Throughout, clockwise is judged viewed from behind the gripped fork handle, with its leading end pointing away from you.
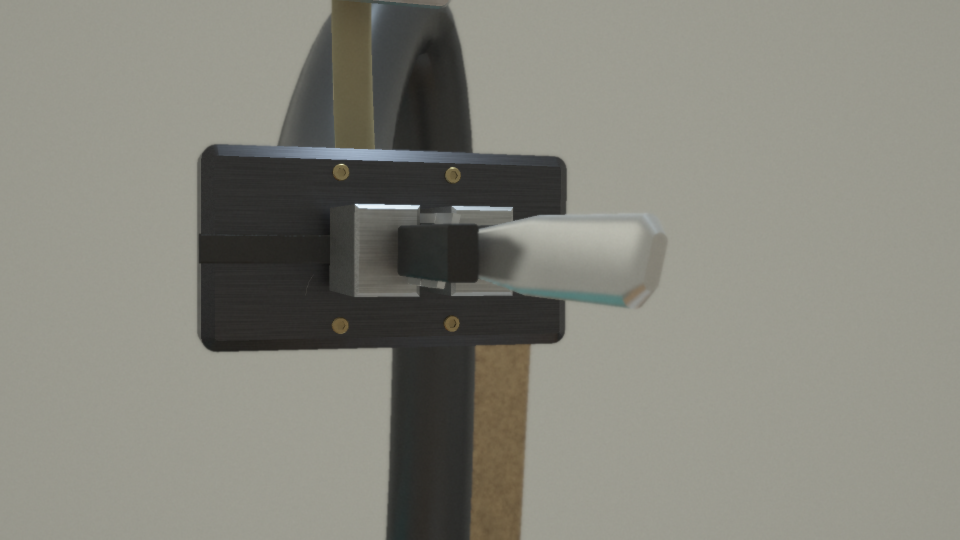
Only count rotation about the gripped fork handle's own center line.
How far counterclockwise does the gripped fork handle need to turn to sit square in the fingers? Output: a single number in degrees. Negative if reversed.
-13
